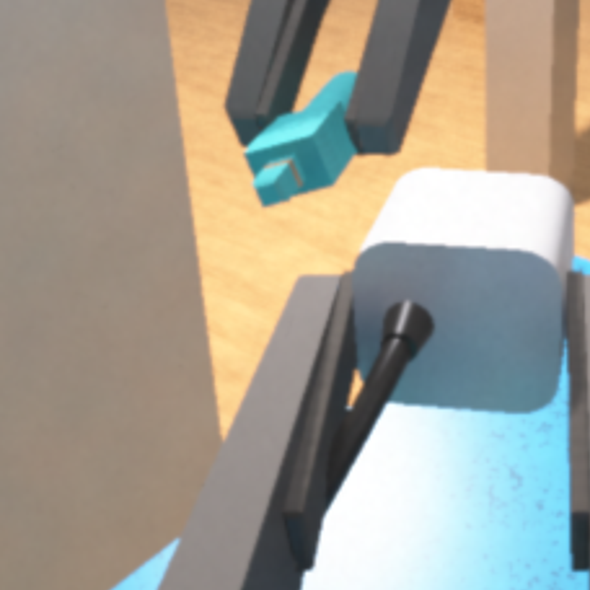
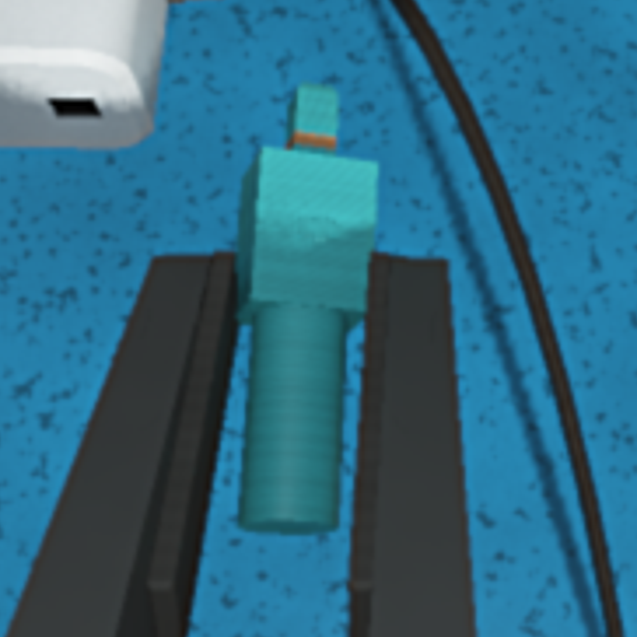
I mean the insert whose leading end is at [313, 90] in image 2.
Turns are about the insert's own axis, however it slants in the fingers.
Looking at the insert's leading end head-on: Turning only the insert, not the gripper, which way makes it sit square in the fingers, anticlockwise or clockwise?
Clockwise
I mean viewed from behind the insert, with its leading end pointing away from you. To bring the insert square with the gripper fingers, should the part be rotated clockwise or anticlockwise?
Anticlockwise
